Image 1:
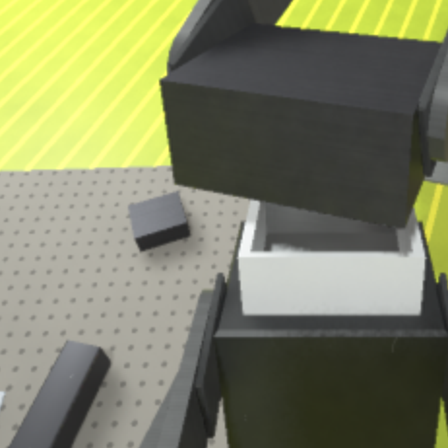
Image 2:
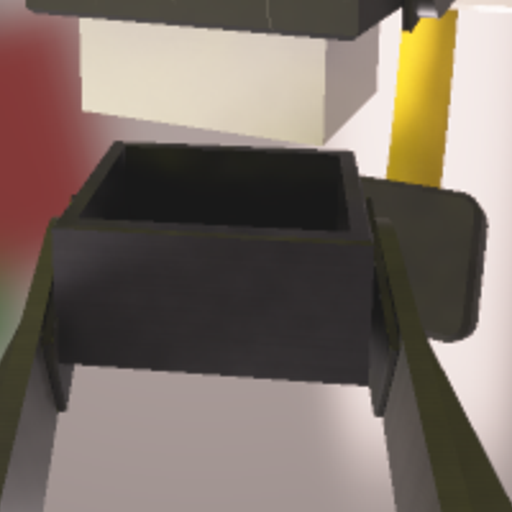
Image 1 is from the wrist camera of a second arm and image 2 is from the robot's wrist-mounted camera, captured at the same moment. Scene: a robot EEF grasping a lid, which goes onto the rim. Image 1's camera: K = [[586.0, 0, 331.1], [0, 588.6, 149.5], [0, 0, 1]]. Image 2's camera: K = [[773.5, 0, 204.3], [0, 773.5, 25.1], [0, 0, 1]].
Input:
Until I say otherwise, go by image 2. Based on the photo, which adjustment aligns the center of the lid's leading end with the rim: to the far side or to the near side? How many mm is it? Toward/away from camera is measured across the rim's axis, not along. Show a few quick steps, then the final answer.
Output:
Image 2: leading end at (222, 183), rim at (236, 100)
Image 1: leading end at (318, 159), rim at (331, 214)
Let g be the gap along the axis, d the offset away from image 2's camera, and s the offset to the right in image 2
s ≈ -1.5 mm
In image 2 it looks 9.4 mm out along the axis: 0.96 g - 0.27 d = 9.4
In image 1 it looks -2.0 mm across the axis (right is positive): -0.4 d + 0.92 s = -2.0
Solving: g = 10.2 mm, d = 1.5 mm
=> near side, 1.5 mm
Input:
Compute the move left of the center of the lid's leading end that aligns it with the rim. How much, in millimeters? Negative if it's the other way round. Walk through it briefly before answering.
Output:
Leading end at (222, 183), rim at (236, 100)
Gap along the axis ≈ 10.2 mm
Pushed straight on, it lands at (222, 96)
Its miss has a component of 13.6 px left
Scale that way ≈ 8.99 px/mm
Offset = 13.6 / 8.99 = 1.5 mm
=> -1.5
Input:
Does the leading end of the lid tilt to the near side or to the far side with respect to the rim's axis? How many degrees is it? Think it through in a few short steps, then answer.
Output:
Leading end at (222, 183)
10 mm back along its center line: (221, 264)
If it were straight, that would be at (221, 264)
The difference has a component of 0.0 px to the far side
At about 4.13 px/mm, that's 0.0 / 4.13 = 0.0 mm
Its rear end leans asin(0.0 / 10) = 0° that way
=> 0°
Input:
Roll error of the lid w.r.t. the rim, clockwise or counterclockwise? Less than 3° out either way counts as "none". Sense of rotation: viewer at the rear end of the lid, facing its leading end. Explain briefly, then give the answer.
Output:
Across its leading end, its midline runs from (86, 176) to (363, 189)
Matched to the rim, that would run from (104, 161) to (358, 207)
So it's rolled about 19° clockwise
=> clockwise
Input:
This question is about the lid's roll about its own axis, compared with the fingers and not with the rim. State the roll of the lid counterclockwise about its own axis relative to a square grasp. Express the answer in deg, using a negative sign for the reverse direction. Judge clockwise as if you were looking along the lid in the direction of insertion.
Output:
6
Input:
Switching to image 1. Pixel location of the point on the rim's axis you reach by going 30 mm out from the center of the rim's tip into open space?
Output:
(331, 24)
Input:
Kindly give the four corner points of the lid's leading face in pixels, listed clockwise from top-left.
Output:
(174, 186), (258, 110), (441, 136), (404, 231)
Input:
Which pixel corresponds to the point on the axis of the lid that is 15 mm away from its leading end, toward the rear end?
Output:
(316, 61)
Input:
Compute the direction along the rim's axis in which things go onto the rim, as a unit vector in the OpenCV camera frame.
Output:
[0.00, 0.88, 0.47]
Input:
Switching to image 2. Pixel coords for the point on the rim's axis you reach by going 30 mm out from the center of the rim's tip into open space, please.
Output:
(234, 347)
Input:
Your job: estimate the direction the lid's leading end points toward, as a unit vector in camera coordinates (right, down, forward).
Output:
[0.00, -0.98, -0.18]
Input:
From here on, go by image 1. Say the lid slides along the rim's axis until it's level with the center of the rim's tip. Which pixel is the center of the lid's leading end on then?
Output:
(318, 217)
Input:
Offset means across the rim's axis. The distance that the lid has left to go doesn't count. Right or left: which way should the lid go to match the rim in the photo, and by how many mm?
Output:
Right, 2.0 mm
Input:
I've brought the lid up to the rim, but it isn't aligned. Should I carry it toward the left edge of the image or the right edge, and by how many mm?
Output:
The right edge, 2.0 mm
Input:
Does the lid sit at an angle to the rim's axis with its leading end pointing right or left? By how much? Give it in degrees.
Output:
0°
